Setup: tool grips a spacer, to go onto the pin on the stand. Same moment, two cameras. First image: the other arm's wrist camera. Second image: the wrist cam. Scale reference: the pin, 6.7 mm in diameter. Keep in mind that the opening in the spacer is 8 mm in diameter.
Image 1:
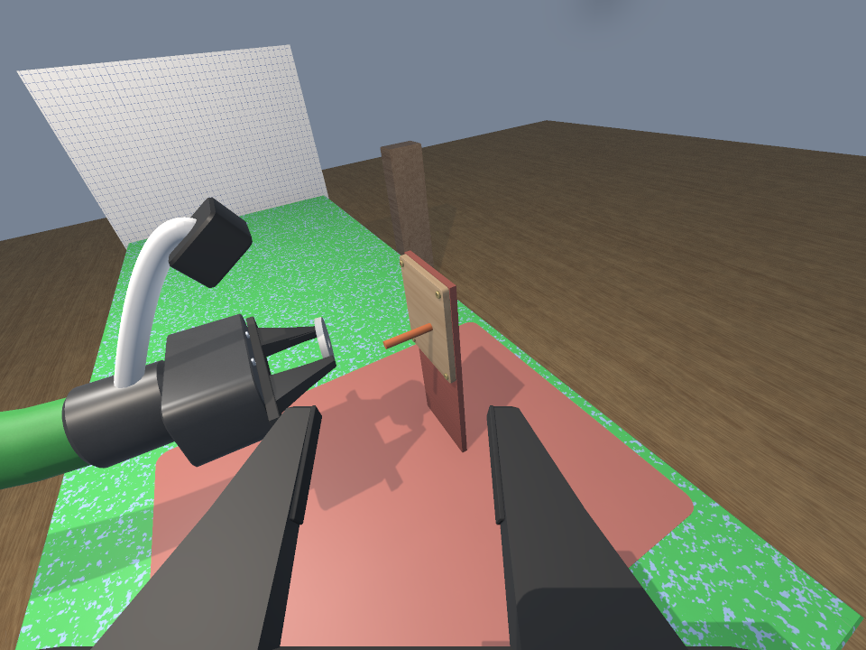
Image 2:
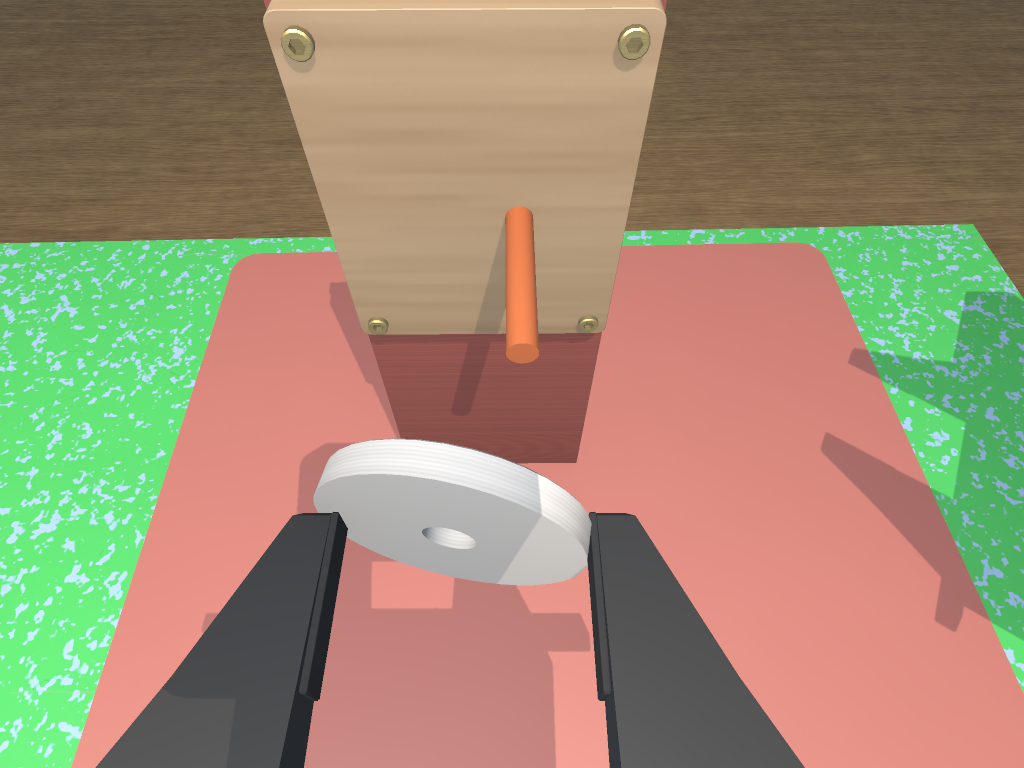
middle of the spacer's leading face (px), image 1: (328, 342)
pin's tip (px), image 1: (384, 345)
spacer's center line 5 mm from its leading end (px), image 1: (321, 344)
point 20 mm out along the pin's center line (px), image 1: (360, 355)
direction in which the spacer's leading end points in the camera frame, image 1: [0.95, -0.25, 0.18]
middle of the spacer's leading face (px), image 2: (457, 505)
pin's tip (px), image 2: (522, 353)
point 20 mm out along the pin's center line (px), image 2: (524, 440)
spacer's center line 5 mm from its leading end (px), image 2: (449, 538)
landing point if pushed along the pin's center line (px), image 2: (466, 307)
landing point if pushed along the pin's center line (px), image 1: (376, 324)
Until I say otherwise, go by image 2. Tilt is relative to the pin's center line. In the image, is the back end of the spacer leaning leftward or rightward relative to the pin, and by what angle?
Leftward, 12°
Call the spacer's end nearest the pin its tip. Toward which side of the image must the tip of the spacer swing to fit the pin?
Left
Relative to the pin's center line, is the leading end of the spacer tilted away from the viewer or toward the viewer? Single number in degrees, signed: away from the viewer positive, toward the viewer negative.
-1
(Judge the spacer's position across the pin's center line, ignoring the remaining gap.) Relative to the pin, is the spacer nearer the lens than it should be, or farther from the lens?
Nearer
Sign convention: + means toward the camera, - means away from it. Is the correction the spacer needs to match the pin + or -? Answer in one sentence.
The correction is -.
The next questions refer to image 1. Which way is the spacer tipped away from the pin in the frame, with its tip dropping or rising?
dropping
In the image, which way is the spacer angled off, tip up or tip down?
Tip down
